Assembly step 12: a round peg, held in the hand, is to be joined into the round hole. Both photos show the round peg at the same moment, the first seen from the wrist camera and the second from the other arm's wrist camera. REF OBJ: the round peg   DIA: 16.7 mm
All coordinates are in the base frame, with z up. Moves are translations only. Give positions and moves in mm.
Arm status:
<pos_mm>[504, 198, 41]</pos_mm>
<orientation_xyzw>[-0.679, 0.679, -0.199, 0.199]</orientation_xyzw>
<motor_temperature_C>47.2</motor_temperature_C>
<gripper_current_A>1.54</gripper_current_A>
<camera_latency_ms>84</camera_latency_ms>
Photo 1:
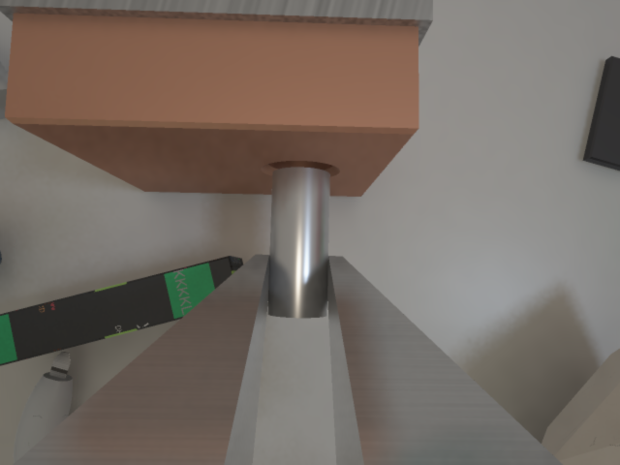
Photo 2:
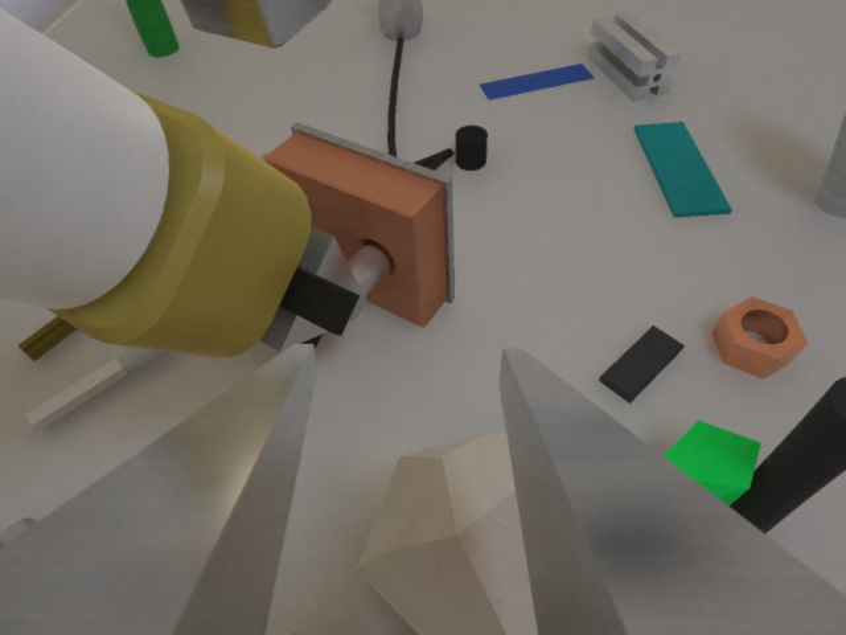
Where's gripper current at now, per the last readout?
1.54 A
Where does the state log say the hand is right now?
[504, 198, 41]
